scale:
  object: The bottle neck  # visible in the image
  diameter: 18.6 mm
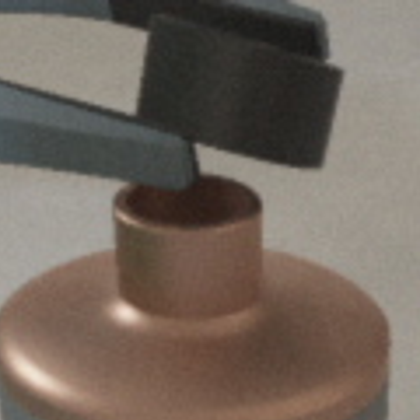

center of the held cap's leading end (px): (229, 143)
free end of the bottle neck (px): (187, 200)
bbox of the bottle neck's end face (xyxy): [111, 170, 262, 231]
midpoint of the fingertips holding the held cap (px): (258, 101)
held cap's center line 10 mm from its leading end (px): (246, 55)
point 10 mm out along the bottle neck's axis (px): (183, 113)
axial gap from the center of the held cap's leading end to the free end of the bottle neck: 4 mm
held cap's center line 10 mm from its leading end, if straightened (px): (227, 56)
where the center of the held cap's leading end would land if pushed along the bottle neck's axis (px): (230, 176)
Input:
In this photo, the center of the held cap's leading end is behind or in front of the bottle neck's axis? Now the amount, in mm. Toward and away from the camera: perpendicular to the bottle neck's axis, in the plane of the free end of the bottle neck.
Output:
behind, 7 mm
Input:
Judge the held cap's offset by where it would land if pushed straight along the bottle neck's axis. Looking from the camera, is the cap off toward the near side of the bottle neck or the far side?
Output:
Far side
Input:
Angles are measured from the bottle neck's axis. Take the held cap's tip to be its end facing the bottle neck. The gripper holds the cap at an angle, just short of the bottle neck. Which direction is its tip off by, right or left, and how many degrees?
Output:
Left, 13 degrees
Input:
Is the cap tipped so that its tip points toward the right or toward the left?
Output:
Its tip points toward the left.
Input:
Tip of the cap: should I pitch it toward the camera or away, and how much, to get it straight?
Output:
Away, 14°
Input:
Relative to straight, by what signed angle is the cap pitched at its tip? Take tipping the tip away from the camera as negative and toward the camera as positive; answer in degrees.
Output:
+14°
